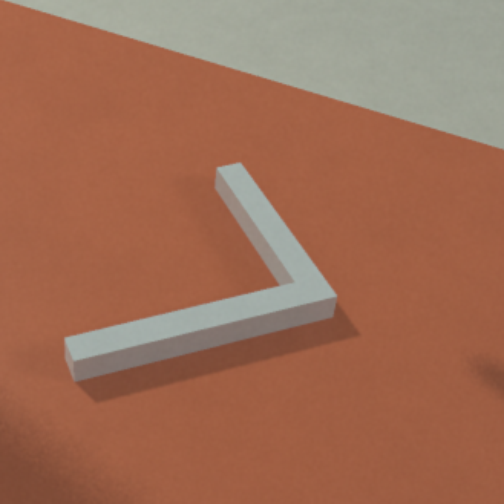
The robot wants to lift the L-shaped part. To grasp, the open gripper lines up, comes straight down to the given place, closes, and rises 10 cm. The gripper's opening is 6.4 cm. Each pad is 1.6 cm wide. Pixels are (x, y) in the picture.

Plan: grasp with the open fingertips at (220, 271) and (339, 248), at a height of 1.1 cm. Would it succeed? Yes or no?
Yes
